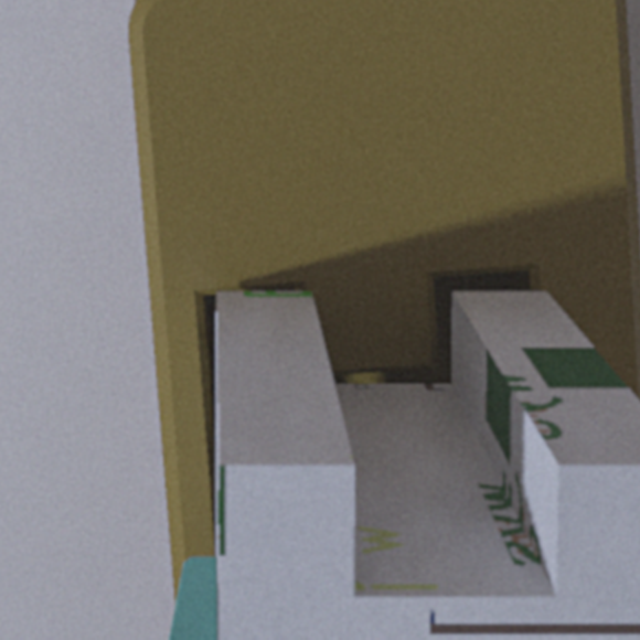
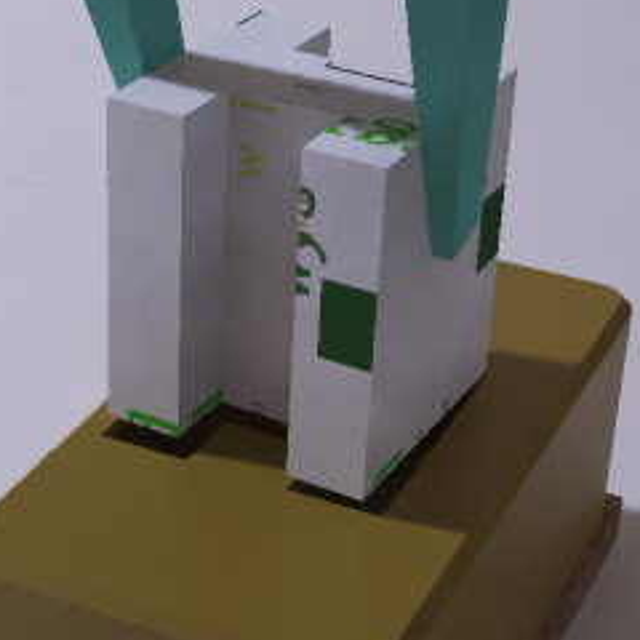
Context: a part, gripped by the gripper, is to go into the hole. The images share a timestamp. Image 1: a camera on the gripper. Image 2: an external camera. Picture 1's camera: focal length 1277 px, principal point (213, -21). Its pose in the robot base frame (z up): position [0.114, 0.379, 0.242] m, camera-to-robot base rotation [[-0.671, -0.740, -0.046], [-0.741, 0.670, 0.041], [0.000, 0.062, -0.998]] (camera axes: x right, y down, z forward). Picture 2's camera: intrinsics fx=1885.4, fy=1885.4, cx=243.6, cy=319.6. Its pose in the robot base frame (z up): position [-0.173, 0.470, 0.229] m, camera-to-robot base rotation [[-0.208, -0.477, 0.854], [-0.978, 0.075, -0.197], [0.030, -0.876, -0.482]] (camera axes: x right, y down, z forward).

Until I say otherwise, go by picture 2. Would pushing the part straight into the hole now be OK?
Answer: No. Turn the part 4 deg counterclockwise, as seen from its back end. Then guide it straight in.
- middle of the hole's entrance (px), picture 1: (378, 445)
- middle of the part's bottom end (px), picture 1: (380, 452)
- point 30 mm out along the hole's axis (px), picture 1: (417, 573)
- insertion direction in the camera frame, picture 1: [0.00, -0.06, 1.00]
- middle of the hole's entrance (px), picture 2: (301, 403)
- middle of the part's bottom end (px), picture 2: (301, 392)
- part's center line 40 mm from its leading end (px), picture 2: (315, 133)
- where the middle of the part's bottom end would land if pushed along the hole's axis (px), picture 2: (301, 403)
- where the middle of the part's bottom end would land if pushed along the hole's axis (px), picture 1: (378, 445)
